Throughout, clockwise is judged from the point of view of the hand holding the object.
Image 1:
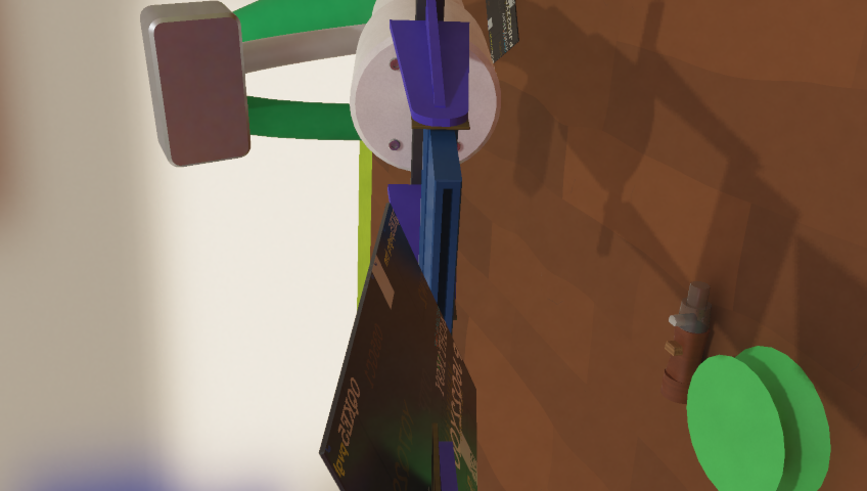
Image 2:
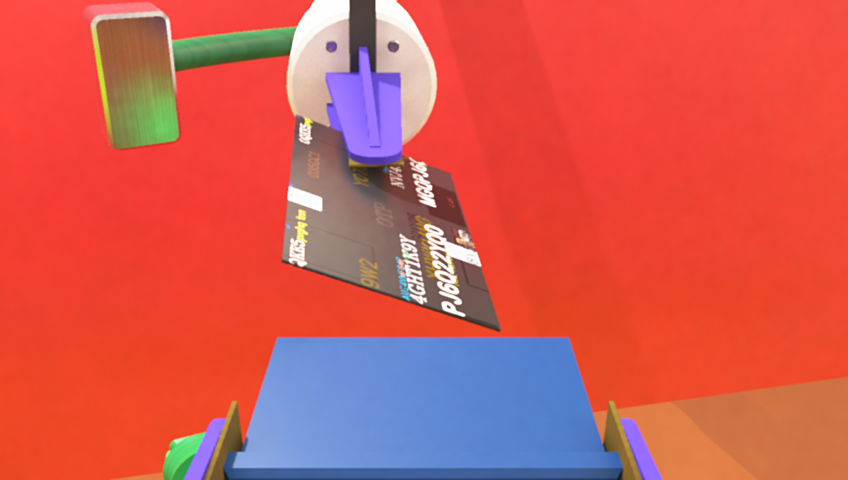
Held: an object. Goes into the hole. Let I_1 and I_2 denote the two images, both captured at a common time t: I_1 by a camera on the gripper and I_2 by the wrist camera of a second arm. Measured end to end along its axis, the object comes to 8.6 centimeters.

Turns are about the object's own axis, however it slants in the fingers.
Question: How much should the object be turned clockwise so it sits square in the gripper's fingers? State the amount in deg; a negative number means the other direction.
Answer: 23
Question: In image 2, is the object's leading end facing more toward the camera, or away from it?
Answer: Toward
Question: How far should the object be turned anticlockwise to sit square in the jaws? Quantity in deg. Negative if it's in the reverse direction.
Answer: -23
